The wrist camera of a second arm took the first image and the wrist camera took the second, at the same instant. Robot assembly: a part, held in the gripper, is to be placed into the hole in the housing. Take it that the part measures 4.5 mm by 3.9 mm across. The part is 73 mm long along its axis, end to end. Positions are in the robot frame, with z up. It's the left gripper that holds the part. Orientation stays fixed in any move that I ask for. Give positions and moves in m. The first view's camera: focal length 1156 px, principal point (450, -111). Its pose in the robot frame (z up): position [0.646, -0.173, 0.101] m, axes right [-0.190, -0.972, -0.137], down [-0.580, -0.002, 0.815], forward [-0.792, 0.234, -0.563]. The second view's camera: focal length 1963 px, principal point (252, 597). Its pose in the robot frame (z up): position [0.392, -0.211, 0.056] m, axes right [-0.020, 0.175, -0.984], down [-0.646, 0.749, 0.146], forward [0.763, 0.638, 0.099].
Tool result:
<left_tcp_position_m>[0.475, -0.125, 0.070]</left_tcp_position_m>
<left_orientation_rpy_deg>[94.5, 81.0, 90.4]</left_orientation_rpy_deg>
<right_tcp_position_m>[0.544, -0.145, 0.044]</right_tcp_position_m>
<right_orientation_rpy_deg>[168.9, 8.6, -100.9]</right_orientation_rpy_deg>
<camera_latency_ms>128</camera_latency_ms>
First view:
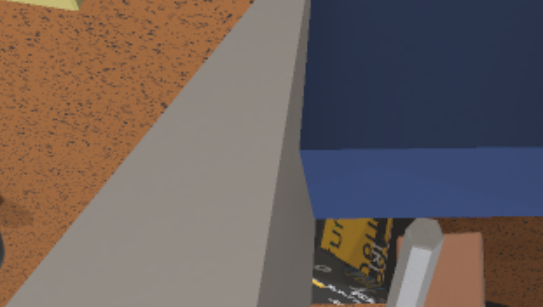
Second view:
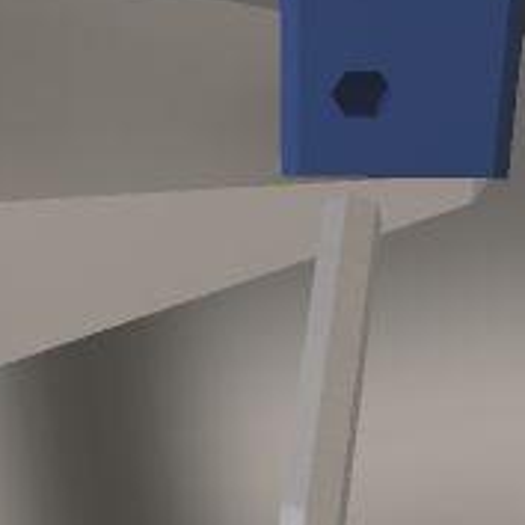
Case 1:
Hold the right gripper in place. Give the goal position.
[0.544, -0.145, 0.044]
